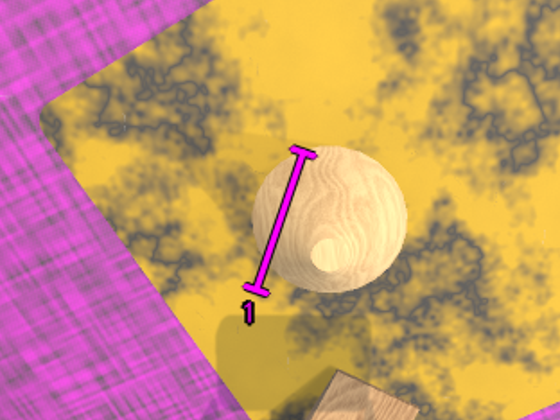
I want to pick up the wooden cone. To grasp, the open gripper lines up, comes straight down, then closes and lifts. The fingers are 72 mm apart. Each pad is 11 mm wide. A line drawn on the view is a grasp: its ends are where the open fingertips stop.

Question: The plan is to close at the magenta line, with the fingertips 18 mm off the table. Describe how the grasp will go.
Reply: It slips out as the fingers close.
